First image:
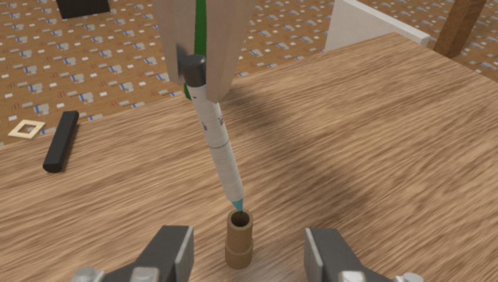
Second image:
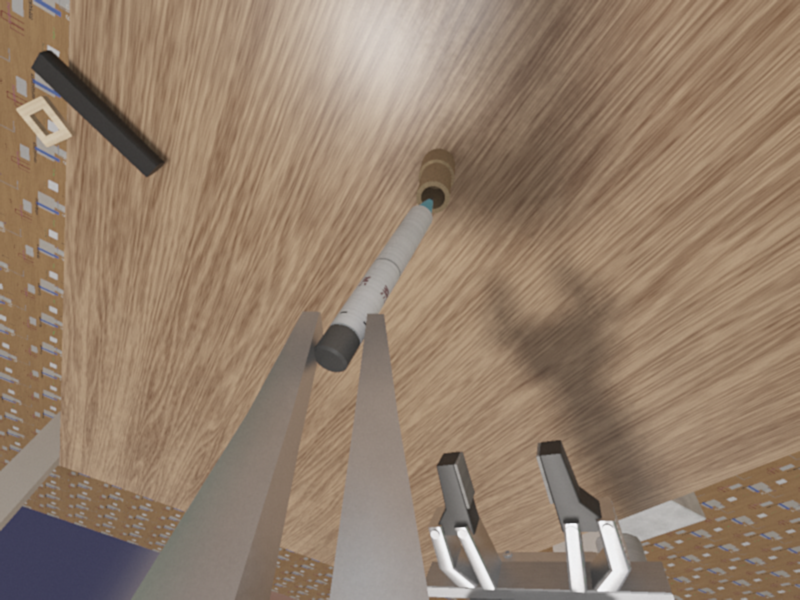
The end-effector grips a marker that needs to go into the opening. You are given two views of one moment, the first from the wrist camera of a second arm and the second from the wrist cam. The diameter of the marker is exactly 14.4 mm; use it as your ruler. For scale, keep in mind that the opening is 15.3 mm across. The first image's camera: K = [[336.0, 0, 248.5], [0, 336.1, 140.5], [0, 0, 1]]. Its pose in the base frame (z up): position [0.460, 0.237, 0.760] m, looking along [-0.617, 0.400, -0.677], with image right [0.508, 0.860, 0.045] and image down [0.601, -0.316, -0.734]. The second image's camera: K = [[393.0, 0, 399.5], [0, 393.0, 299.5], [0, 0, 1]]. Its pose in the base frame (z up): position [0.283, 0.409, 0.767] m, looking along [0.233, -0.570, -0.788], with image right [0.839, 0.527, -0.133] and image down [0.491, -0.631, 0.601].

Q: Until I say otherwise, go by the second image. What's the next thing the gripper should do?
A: Tilt the marker's rear end 12 degrees to the right and 6 degrees toward the viewer, pivoting on its leading end. Move the marker 1.8 mm away from the viewer. Then push it straight in.
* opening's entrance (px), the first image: [240, 218]
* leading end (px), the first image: [241, 213]
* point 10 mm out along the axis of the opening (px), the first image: [240, 211]
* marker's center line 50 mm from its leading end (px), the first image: [227, 170]
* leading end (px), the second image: [432, 197]
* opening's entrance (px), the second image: [432, 197]
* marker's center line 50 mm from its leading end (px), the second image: [405, 240]
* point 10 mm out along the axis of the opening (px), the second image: [431, 204]
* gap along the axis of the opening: 4.9 mm
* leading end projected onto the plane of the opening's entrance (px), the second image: [433, 194]
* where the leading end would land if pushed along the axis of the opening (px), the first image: [241, 217]
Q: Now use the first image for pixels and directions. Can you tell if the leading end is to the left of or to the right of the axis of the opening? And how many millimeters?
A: right, 0.8 mm
